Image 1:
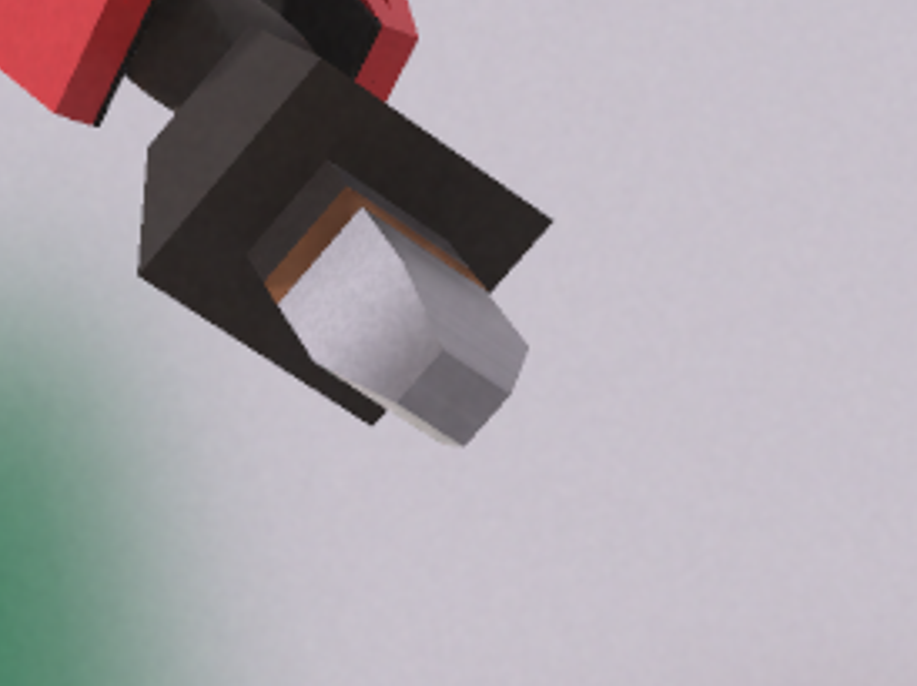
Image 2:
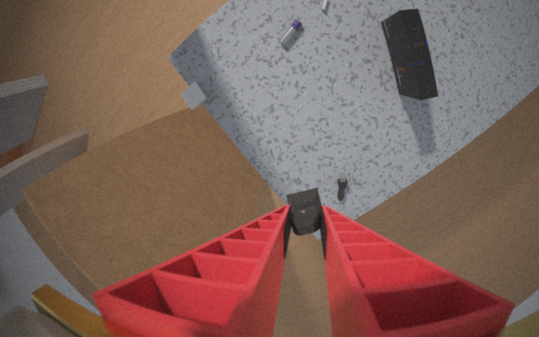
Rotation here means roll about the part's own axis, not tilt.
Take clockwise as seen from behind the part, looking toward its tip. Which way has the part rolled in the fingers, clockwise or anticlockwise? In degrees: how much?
Anticlockwise, 15°
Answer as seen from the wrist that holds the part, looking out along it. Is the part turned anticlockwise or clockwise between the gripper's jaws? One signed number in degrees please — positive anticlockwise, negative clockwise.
15
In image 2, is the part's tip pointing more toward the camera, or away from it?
Away
